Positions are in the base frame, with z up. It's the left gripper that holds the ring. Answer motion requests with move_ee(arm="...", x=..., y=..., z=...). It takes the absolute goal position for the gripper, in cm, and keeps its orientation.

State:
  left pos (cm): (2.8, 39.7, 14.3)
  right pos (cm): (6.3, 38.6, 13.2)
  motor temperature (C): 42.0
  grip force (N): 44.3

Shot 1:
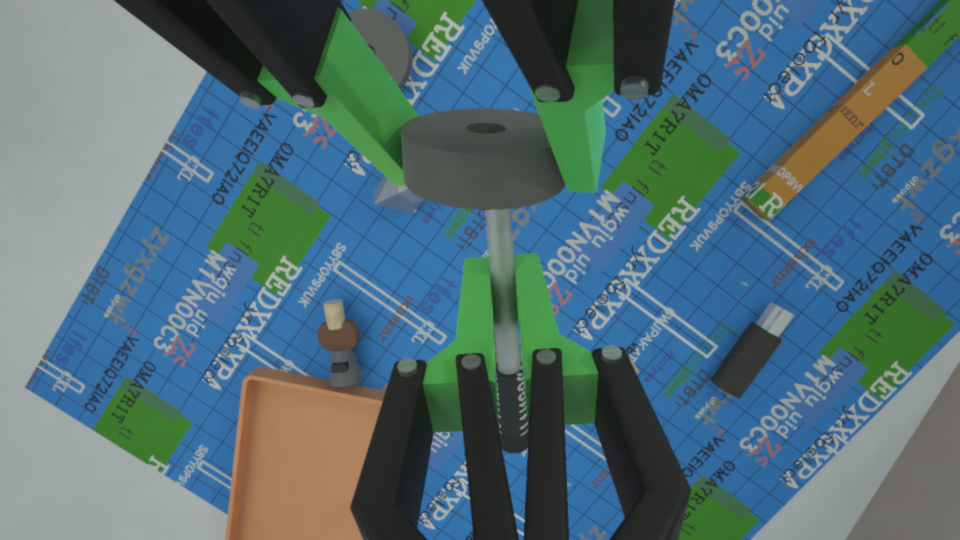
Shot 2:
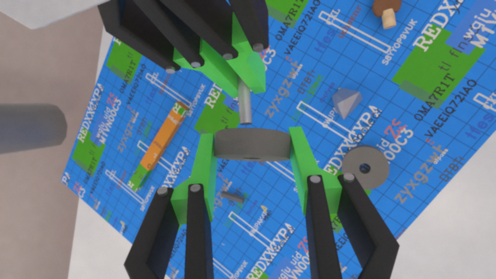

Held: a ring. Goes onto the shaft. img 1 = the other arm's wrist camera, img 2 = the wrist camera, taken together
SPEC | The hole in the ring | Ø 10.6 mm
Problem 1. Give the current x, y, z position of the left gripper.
(2.8, 39.7, 14.3)

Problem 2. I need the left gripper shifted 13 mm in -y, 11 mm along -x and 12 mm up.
move_ee(arm="left", x=1.7, y=38.4, z=15.5)
